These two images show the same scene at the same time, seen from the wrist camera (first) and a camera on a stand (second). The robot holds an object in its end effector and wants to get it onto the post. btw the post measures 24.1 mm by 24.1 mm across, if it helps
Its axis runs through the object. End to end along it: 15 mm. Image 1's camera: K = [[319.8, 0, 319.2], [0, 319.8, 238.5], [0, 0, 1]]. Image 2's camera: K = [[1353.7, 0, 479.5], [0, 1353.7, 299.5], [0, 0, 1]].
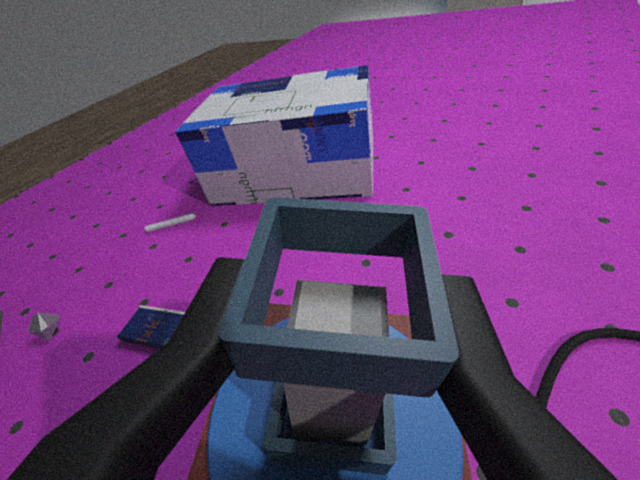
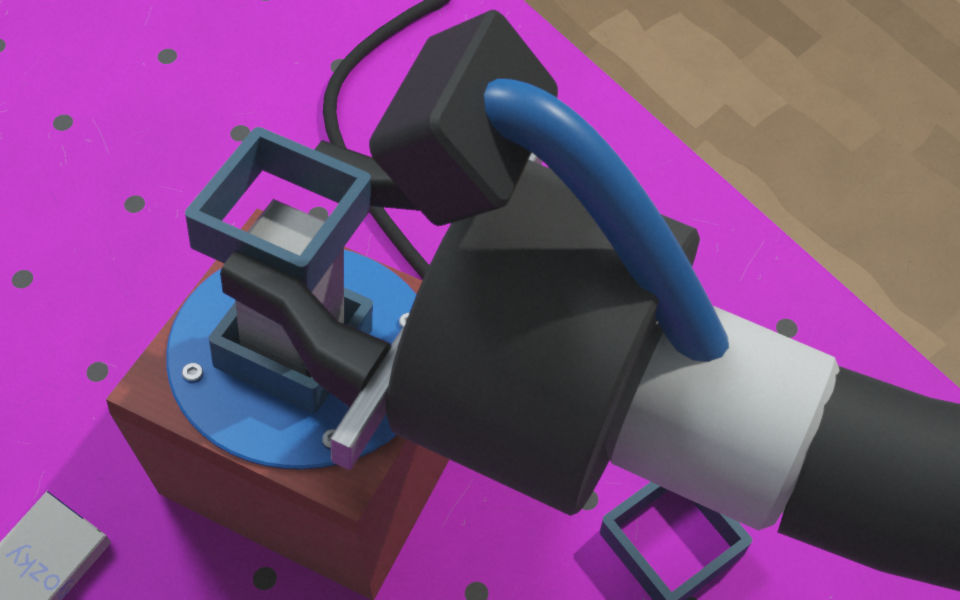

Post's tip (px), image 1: [338, 317]
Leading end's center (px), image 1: [338, 303]
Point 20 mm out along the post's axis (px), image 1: [343, 261]
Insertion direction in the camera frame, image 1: [0.00, 0.72, 0.70]
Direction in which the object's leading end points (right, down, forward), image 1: [0.00, 0.72, 0.70]
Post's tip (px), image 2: [287, 237]
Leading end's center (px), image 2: [281, 227]
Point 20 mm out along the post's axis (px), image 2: [284, 192]
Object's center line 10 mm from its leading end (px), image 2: [280, 205]
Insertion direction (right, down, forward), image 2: [-0.08, 0.59, 0.80]
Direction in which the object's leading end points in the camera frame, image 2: [-0.08, 0.59, 0.80]
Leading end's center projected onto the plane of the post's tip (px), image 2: [281, 235]
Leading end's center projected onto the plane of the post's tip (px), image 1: [337, 312]
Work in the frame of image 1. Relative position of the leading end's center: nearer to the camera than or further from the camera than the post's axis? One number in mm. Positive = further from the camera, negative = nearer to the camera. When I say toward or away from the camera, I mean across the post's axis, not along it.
+2
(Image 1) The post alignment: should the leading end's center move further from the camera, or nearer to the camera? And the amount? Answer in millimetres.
Nearer, 2 mm
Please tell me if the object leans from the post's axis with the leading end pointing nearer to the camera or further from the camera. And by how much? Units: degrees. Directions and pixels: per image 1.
0 degrees
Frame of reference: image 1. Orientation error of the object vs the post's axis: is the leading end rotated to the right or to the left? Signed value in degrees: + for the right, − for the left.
0
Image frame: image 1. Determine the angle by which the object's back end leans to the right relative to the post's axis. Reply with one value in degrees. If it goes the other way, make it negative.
0
